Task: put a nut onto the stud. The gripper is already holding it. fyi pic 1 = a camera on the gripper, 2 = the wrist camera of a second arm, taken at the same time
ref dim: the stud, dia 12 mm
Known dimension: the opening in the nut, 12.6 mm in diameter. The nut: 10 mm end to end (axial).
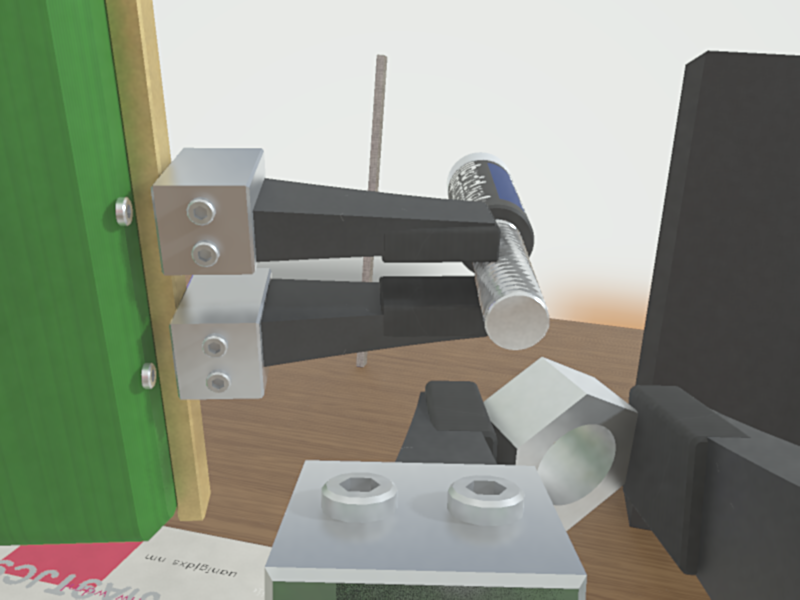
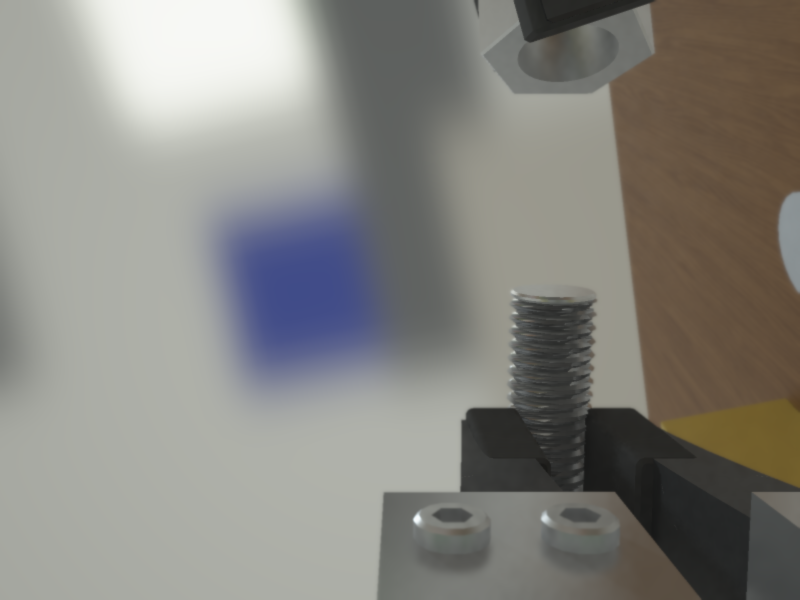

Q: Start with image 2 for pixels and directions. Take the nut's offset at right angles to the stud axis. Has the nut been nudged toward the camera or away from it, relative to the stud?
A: Toward it

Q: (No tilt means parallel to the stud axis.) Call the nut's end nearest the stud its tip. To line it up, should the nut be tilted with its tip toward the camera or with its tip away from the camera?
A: Tilt it 25° with its tip away from the camera.

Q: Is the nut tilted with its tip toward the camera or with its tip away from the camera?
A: It's tilted 25° with its tip toward the camera.

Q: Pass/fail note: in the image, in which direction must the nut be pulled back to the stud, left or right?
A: Left

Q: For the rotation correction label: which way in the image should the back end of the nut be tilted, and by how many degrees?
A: Right, 5°

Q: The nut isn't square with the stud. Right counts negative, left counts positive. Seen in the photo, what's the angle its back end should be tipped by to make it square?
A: -5°

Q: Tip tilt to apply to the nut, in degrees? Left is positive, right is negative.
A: +5°
